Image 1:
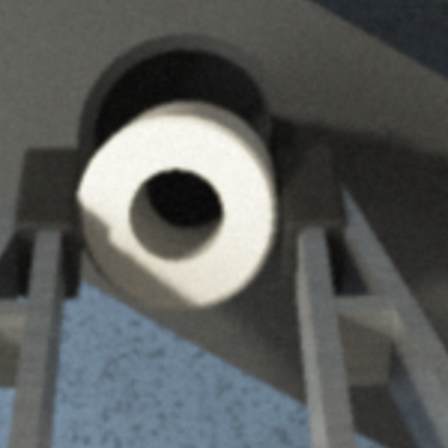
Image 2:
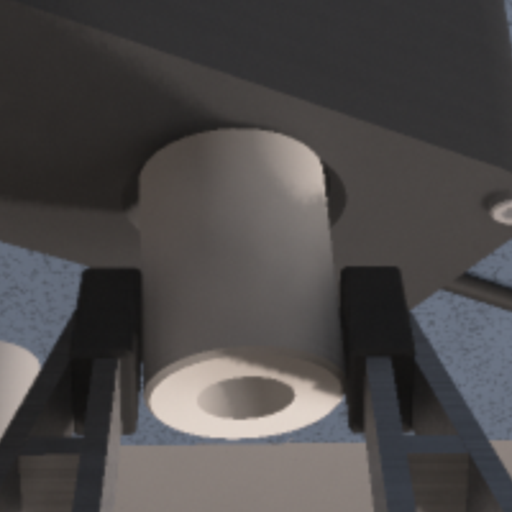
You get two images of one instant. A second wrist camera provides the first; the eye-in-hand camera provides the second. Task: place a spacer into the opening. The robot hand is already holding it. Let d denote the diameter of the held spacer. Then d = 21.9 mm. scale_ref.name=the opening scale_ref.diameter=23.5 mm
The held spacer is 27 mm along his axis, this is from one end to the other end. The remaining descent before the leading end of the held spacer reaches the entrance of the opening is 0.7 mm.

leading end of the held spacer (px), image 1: (188, 188)
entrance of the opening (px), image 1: (185, 141)
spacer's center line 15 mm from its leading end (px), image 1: (182, 202)
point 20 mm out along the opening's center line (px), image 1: (186, 156)
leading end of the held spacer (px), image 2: (231, 180)
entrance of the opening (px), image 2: (233, 201)
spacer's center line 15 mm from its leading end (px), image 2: (239, 296)
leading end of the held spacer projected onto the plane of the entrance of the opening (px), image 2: (231, 174)
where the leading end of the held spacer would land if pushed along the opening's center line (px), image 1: (188, 187)

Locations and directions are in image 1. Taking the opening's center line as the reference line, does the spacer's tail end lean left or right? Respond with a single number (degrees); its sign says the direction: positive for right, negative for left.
-3

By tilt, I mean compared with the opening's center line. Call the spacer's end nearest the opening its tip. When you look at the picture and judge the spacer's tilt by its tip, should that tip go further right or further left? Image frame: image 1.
The tip should go further left.

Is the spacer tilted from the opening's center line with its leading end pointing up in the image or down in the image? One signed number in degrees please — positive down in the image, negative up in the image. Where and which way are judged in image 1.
0

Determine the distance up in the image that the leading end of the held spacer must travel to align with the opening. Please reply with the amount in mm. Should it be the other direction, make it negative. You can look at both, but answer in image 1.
6.0

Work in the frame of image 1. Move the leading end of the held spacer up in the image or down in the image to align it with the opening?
up

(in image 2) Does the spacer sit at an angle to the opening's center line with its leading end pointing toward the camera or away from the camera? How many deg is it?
0°
